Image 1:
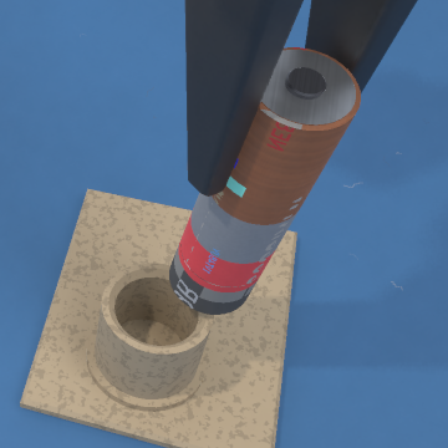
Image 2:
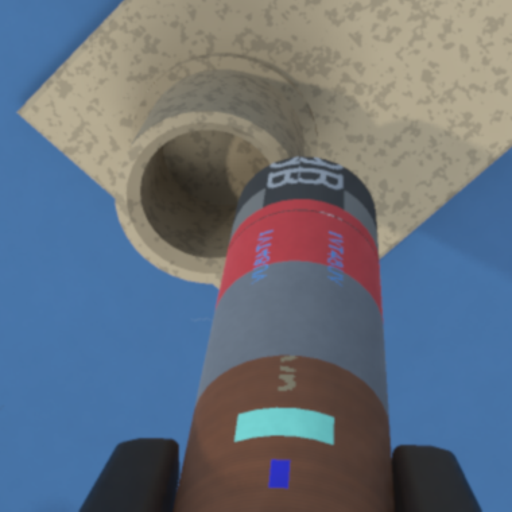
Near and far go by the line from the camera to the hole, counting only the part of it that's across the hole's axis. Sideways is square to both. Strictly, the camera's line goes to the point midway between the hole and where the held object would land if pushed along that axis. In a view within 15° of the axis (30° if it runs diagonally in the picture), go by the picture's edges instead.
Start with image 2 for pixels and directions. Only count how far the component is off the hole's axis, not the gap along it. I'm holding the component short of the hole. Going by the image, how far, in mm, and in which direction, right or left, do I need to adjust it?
13.1 mm, left
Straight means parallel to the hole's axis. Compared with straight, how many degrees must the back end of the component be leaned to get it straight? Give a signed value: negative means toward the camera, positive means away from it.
-7°
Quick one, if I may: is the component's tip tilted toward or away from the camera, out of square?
Toward
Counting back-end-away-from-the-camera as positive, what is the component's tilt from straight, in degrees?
7 degrees
